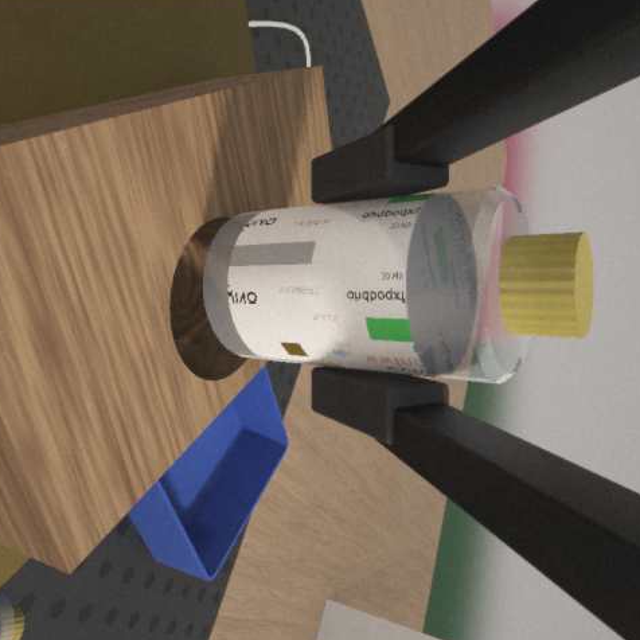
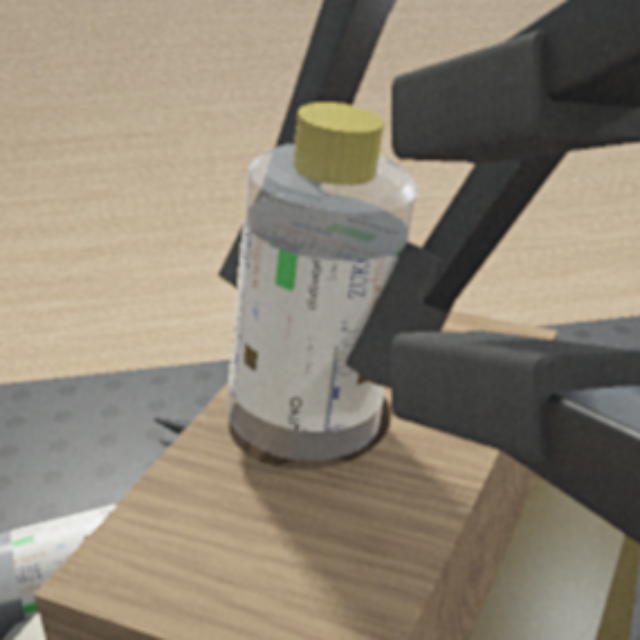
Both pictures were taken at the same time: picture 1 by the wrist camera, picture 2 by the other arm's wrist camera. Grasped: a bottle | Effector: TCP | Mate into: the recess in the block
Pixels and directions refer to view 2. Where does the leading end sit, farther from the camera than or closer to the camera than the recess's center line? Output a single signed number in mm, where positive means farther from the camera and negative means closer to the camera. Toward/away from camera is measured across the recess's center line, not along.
-6
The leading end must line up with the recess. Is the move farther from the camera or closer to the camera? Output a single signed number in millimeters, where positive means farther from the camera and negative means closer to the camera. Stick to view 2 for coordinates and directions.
6
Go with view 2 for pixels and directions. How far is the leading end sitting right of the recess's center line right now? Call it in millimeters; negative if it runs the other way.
-2
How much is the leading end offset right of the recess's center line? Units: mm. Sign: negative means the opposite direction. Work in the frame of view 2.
-2
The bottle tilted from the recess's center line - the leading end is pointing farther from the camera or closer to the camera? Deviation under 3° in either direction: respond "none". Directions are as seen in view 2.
none
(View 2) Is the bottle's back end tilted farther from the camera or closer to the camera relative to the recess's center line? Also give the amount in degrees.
2.3° farther
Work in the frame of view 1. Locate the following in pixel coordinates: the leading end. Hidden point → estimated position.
(250, 285)
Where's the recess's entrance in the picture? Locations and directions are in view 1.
(224, 299)
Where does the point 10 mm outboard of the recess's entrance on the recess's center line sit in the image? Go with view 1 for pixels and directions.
(258, 302)
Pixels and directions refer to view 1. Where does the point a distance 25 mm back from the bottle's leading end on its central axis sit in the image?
(332, 285)
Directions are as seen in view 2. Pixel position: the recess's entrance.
(310, 416)
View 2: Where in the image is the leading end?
(302, 419)
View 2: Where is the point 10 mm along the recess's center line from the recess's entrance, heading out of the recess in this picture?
(308, 383)
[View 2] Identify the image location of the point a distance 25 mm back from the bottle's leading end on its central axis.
(313, 330)
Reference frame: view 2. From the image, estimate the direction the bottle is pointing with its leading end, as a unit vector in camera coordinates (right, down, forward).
[-0.14, 0.90, 0.41]
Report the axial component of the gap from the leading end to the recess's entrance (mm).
4
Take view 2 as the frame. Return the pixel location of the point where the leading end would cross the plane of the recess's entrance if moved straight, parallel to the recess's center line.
(303, 432)
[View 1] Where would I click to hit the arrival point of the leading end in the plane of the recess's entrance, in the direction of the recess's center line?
(237, 284)
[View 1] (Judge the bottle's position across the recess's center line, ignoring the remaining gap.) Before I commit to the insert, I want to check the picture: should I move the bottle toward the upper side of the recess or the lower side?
Move it toward the lower side in the picture.
